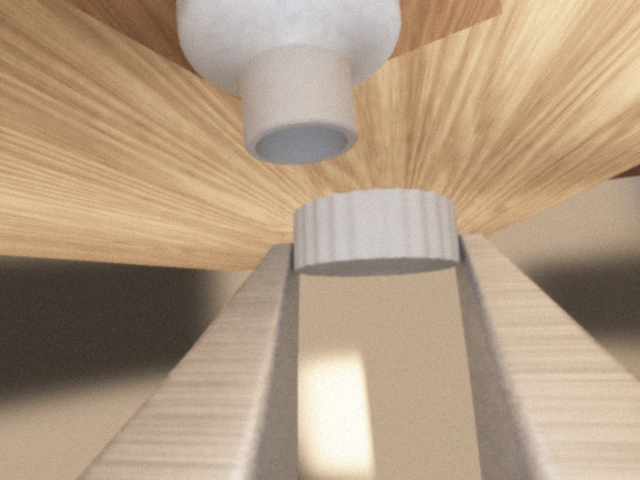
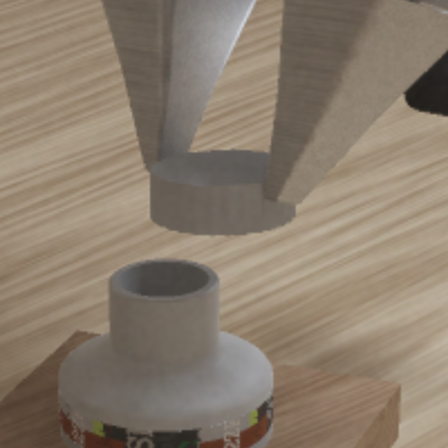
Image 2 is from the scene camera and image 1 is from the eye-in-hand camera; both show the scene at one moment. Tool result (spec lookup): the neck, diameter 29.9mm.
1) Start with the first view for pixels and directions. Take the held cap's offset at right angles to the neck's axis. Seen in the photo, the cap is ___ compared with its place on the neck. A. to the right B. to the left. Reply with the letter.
A

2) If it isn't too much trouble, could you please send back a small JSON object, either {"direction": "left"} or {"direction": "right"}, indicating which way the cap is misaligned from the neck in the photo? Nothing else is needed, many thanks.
{"direction": "right"}

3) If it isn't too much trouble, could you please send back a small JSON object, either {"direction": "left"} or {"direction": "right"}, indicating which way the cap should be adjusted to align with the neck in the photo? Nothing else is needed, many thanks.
{"direction": "left"}

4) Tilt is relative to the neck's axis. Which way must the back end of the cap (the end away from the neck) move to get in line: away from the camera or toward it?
Away from the camera

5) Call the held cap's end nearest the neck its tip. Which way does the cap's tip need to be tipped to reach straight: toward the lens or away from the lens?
Toward the lens, by 4°.

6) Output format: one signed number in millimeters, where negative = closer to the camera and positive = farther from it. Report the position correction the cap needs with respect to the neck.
6.9

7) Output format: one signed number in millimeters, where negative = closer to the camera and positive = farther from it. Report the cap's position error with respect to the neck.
-6.9

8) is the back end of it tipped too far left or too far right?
left
